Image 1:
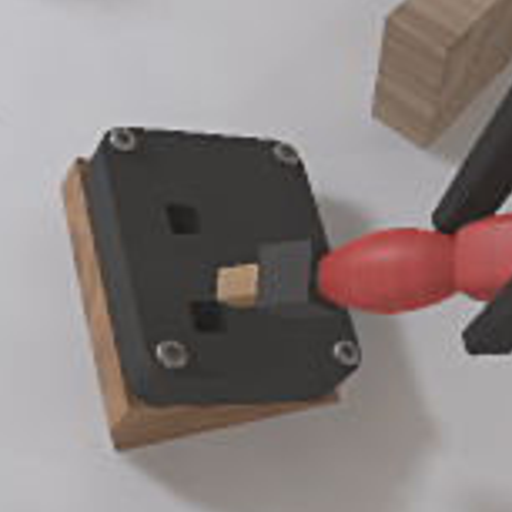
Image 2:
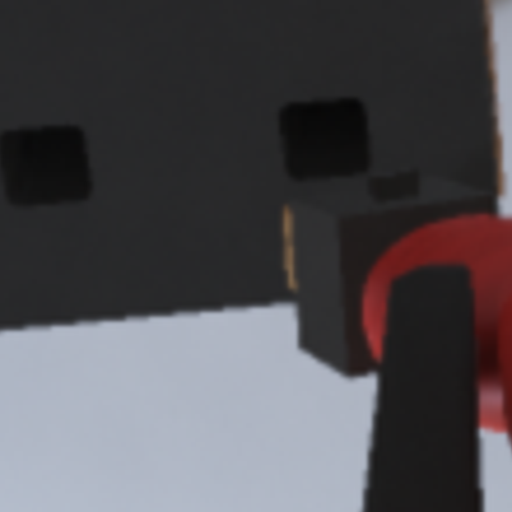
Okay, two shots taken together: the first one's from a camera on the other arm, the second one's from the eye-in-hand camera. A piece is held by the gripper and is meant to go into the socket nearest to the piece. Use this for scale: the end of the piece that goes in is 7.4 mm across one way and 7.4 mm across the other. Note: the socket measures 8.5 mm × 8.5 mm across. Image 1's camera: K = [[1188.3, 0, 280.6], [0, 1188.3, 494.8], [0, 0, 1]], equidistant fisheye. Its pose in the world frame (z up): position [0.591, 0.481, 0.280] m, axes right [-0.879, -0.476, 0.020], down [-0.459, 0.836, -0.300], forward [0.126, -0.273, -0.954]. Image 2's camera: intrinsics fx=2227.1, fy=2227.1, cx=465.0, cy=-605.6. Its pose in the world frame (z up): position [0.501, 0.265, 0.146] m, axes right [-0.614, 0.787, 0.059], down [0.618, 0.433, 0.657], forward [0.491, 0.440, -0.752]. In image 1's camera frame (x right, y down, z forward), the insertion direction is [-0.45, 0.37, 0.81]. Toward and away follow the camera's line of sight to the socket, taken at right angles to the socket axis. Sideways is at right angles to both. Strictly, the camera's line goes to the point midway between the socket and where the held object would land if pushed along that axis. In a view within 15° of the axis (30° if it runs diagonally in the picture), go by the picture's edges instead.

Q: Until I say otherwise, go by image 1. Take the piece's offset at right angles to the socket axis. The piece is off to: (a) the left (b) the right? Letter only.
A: a
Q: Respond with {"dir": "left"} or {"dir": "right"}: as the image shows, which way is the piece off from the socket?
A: {"dir": "left"}
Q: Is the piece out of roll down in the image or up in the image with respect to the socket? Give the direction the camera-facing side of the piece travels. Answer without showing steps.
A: up
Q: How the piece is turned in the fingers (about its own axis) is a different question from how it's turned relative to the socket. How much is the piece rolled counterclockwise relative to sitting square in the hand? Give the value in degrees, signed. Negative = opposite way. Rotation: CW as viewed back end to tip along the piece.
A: 3
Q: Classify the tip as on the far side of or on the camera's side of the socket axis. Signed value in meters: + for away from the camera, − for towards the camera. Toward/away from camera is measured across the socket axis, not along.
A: -0.0014
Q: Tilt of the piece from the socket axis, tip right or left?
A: left
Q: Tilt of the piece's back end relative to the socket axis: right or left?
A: right
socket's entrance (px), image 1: [208, 316]
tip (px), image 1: [227, 287]
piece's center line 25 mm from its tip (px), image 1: [321, 278]
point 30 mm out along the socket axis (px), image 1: [265, 248]
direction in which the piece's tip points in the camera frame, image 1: [-0.81, -0.02, 0.58]
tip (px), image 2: [324, 241]
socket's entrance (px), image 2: [325, 139]
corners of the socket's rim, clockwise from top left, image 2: [276, 104], [364, 96], [373, 173], [286, 182]
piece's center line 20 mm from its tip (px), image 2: [396, 273]
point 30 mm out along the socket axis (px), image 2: [309, 346]
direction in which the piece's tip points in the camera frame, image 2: [-0.36, 0.21, 0.91]
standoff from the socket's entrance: 0.0137 m
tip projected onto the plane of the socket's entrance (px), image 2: [330, 153]
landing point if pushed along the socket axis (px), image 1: [202, 317]
